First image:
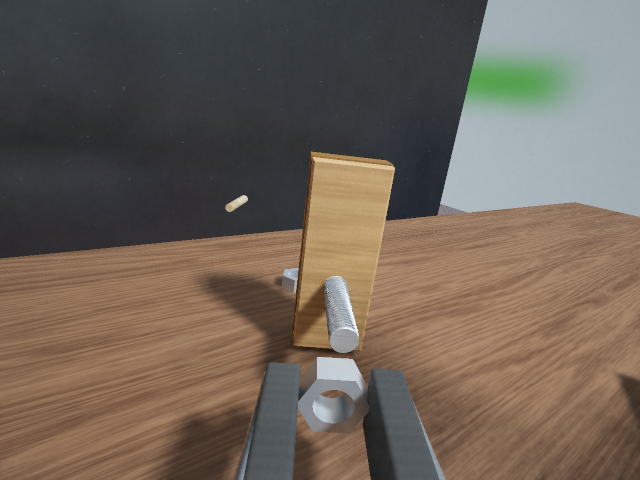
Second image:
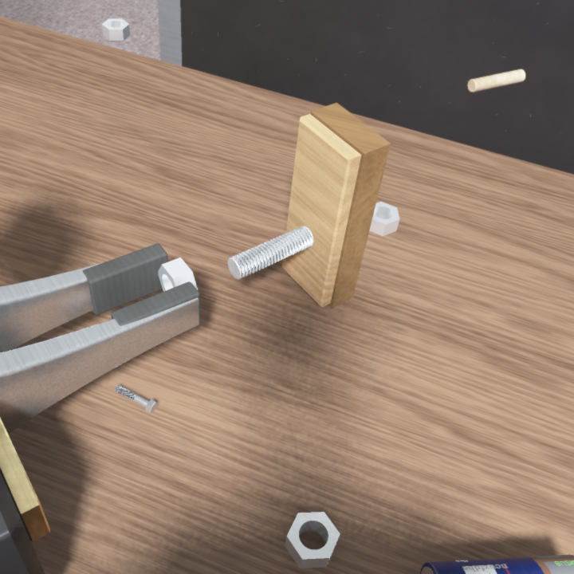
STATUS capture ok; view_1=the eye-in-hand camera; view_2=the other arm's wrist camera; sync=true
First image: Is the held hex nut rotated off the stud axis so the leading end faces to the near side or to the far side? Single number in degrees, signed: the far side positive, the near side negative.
1.1

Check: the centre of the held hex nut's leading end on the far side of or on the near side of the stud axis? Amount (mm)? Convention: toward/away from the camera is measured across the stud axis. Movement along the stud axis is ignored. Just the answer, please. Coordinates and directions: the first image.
near side, 1 mm

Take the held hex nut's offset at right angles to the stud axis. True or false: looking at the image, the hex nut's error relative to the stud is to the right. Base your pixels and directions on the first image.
False

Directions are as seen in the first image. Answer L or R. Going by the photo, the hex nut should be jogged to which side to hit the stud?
R

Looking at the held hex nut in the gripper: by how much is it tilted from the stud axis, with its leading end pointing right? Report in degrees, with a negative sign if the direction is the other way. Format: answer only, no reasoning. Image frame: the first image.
1.5

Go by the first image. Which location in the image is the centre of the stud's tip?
[344, 340]

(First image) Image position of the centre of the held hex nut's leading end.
[332, 382]

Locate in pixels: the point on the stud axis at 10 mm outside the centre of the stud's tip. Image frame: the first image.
[347, 361]

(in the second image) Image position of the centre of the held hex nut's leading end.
[187, 278]

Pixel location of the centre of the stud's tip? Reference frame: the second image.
[233, 268]

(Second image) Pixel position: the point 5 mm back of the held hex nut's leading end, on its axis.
[176, 283]

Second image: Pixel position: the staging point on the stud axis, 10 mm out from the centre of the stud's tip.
[213, 278]

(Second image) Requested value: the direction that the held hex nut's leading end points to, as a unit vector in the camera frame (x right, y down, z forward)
[0.82, -0.36, 0.45]

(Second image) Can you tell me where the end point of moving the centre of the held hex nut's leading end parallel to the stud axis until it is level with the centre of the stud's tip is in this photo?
[227, 261]

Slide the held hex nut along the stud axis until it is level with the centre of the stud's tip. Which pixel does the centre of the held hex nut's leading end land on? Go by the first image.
[328, 339]

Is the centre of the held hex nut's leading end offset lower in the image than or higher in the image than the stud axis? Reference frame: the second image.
higher

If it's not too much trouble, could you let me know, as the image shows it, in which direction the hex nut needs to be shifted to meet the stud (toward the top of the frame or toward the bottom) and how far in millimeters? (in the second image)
Toward the bottom of the frame, 4 mm
